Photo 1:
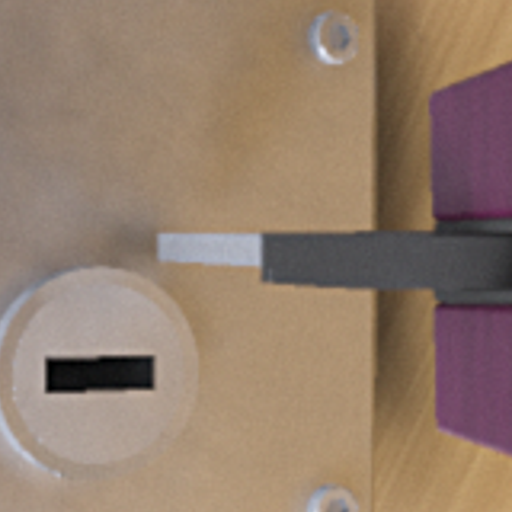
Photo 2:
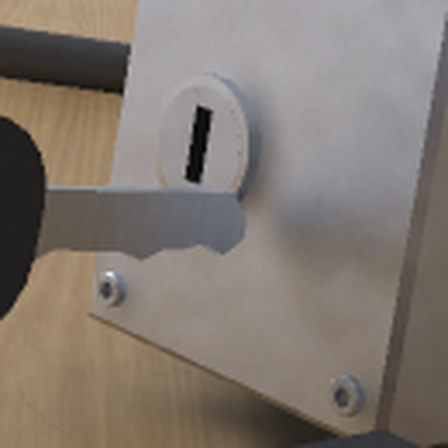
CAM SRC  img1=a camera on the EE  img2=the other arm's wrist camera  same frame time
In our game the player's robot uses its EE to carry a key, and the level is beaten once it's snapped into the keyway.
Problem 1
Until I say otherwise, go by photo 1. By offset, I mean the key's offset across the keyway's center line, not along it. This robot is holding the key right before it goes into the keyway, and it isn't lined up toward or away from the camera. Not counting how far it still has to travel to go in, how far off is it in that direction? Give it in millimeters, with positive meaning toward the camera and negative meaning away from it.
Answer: -6.8 mm

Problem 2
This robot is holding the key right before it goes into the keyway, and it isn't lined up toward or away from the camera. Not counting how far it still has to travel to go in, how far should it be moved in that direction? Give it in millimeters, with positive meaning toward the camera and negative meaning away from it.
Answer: +6.8 mm

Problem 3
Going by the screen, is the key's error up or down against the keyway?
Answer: The error is up on the screen.

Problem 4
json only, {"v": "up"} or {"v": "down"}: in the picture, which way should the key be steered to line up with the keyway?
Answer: {"v": "down"}

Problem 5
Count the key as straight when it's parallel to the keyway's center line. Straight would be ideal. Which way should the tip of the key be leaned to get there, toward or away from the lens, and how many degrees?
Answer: Toward the lens, 3°

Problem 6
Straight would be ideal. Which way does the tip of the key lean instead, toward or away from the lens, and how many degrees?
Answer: Away from the lens, 3°

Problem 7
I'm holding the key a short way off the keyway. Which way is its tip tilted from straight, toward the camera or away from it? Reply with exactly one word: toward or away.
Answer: away
